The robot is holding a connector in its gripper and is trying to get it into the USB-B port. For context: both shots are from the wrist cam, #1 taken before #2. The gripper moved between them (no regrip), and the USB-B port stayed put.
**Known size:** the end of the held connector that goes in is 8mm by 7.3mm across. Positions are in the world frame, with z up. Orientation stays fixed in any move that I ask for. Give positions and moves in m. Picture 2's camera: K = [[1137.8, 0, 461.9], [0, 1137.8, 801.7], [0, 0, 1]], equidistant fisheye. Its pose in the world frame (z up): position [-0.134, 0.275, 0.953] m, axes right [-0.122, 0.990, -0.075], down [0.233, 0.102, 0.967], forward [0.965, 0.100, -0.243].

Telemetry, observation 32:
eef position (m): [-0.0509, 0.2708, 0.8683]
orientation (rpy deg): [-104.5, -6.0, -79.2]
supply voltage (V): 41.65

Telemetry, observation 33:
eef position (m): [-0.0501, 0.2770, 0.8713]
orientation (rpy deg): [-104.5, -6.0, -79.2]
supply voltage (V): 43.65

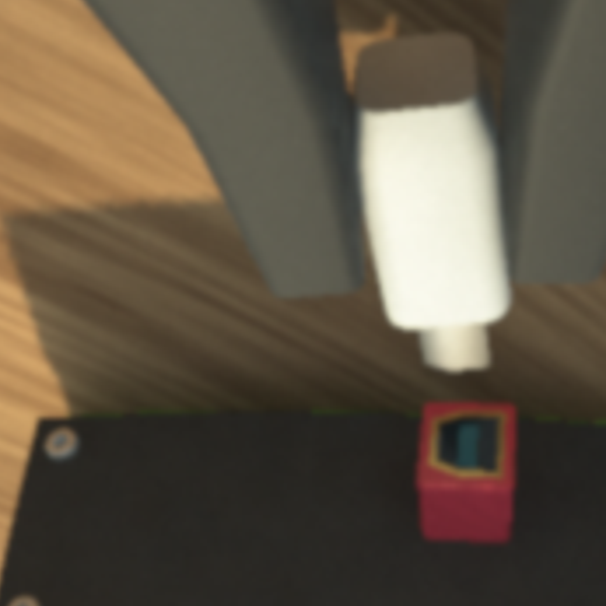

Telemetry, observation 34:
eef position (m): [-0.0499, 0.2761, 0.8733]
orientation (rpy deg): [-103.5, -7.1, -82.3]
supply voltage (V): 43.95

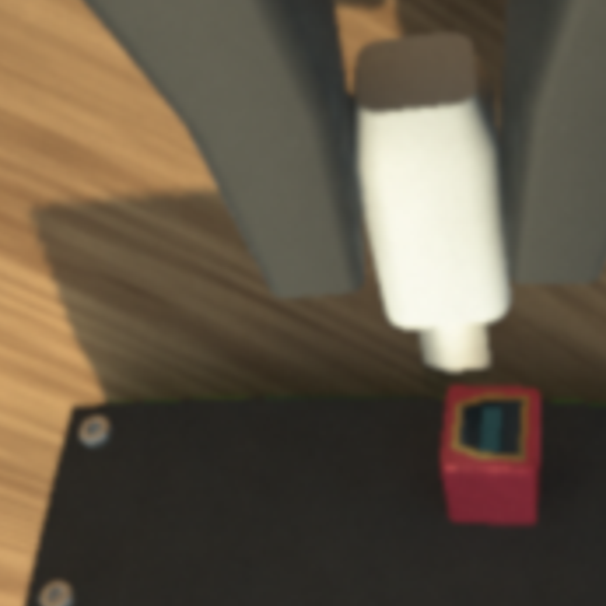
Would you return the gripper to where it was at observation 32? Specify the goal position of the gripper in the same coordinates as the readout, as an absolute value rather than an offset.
[-0.0509, 0.2708, 0.8683]
